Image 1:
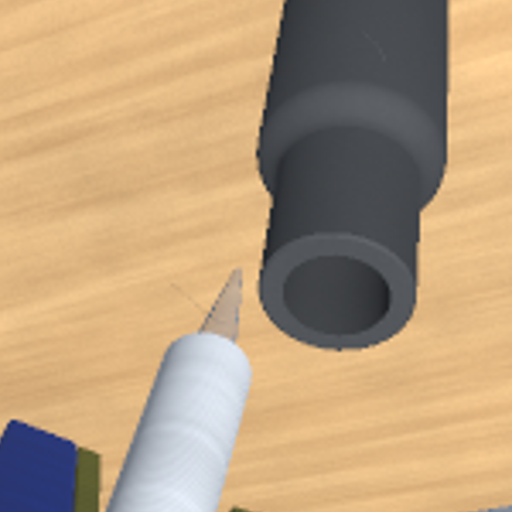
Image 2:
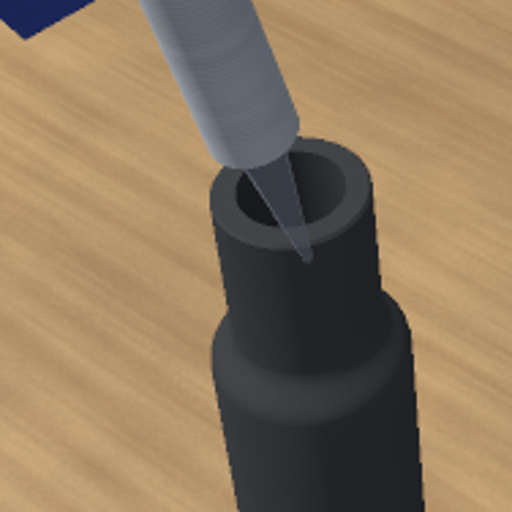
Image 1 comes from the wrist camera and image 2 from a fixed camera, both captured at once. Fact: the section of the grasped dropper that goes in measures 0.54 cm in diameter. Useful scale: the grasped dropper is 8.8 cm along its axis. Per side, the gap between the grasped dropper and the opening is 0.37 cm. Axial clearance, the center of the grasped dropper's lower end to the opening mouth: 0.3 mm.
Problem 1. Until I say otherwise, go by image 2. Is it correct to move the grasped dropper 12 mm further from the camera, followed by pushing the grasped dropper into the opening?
Not yet. Tilt the grasped dropper's back end 10.4° to the right and 5.8° further from the camera, pivoting on its tip. Then make that move, and slide it straight in.
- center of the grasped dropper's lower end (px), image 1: (238, 271)
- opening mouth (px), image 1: (336, 296)
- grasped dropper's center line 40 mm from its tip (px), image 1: (172, 478)
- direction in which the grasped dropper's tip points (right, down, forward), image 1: [0.21, -0.48, 0.85]
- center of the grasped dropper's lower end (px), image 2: (308, 259)
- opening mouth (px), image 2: (290, 188)
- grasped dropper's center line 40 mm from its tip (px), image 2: (198, 5)
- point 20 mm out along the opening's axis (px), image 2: (273, 53)
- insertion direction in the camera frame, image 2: [0.01, 0.75, 0.66]
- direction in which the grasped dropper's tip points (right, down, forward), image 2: [0.17, 0.65, 0.74]
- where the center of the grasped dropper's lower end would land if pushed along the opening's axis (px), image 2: (308, 260)
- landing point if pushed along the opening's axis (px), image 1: (238, 269)
